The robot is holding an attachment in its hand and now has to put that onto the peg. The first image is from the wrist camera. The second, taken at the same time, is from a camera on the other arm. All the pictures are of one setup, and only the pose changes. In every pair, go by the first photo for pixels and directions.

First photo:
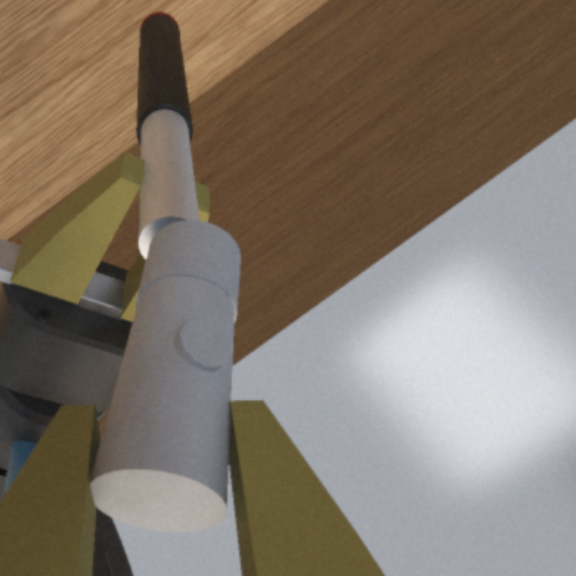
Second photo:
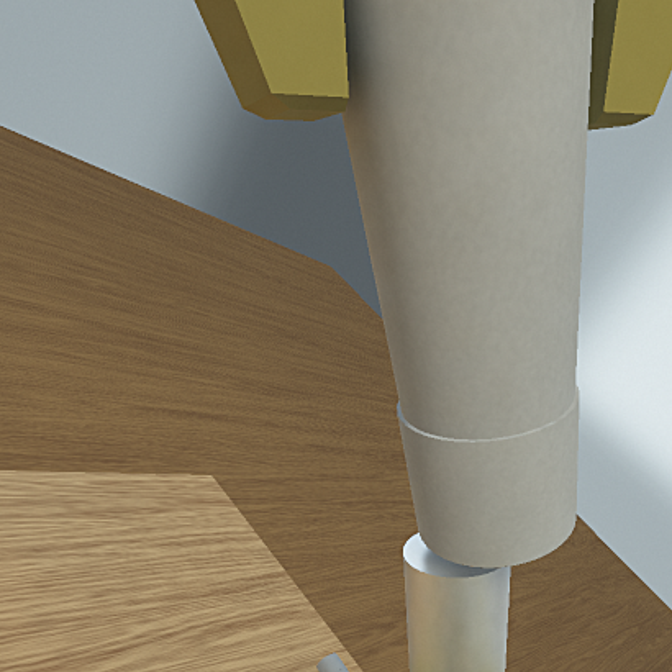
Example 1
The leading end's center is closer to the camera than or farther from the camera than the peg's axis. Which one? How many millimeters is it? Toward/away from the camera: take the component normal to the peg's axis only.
farther, 1.4 mm
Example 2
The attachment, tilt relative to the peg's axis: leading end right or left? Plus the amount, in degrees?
right, 10 degrees
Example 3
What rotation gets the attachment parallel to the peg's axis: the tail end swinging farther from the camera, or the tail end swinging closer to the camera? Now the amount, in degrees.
closer, 5 degrees
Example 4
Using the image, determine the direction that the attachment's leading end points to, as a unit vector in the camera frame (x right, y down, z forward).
[0.13, -0.72, 0.68]

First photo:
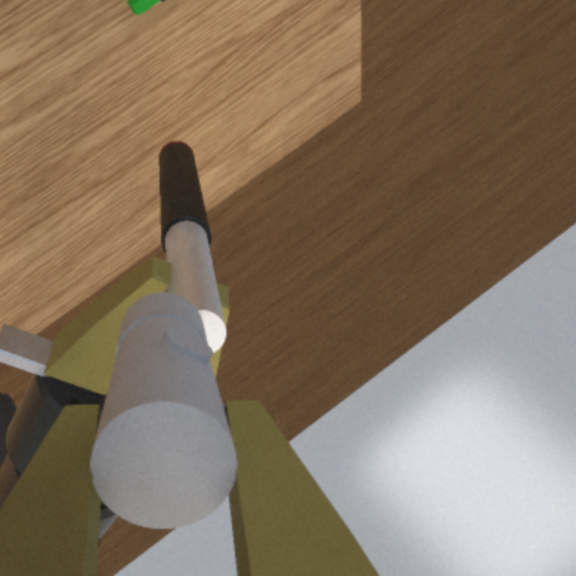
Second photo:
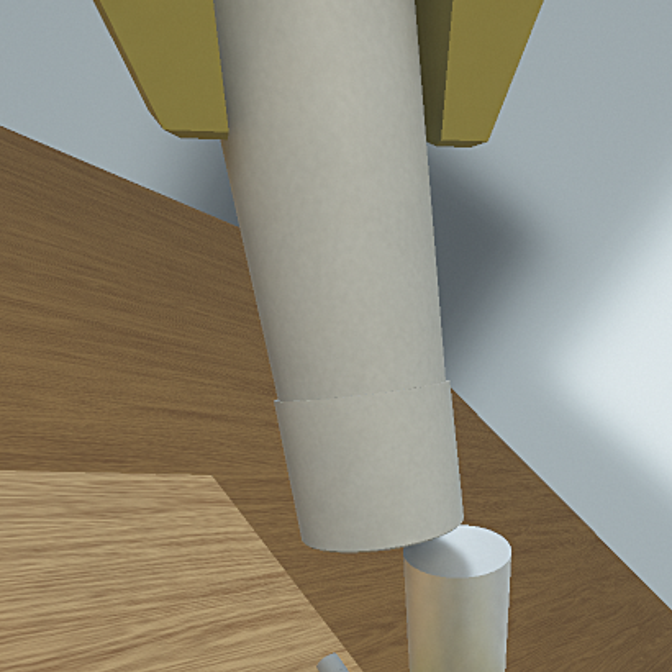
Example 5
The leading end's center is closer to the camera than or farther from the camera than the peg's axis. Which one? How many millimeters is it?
closer, 4.0 mm
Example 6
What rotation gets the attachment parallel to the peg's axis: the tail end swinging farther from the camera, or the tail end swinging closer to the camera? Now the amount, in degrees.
farther, 13 degrees
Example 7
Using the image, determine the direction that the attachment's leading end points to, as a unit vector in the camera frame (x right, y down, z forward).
[-0.02, -0.30, 0.95]
